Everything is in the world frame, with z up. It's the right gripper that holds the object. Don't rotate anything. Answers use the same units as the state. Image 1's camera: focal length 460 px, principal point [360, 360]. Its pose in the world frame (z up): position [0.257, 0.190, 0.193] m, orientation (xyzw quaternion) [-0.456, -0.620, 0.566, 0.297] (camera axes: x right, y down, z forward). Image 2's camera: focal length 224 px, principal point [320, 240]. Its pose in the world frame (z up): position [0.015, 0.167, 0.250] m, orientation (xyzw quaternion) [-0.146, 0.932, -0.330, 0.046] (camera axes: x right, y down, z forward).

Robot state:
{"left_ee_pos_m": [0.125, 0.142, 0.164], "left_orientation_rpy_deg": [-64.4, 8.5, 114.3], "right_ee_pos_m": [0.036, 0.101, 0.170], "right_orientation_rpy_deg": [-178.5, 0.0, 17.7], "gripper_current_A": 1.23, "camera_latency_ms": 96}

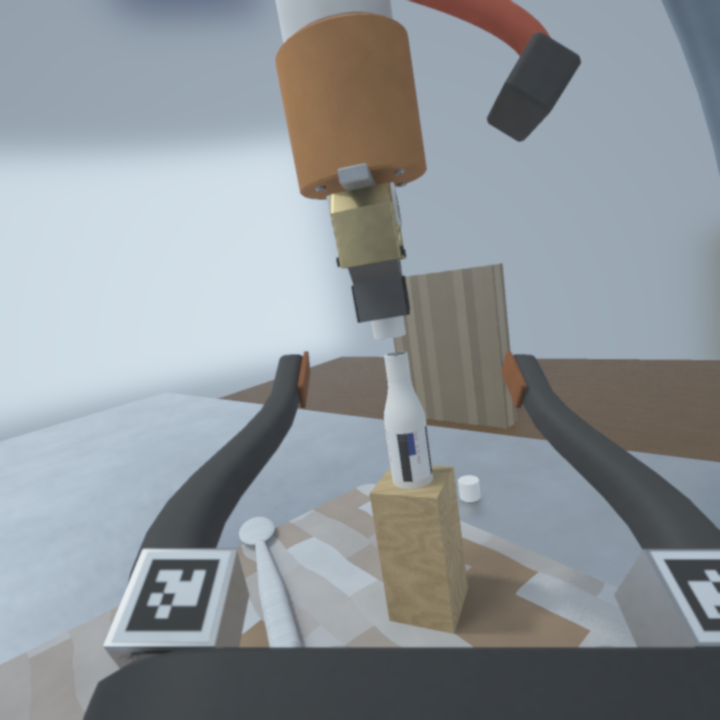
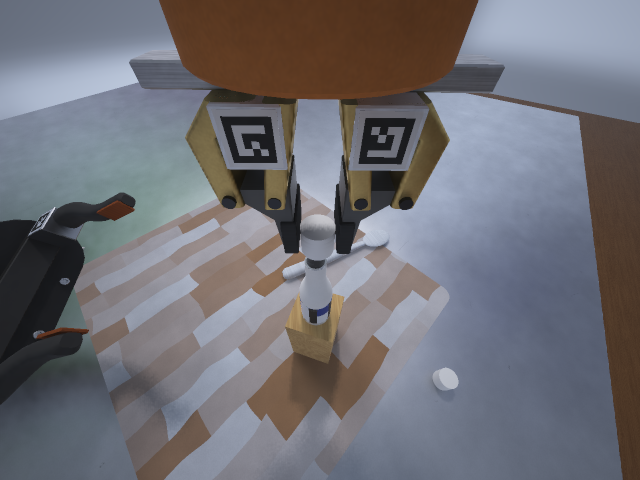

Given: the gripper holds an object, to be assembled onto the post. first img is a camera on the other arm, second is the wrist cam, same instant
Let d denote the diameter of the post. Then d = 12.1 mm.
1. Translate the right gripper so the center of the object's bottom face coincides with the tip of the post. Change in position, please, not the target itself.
[0.000, 0.002, -0.009]
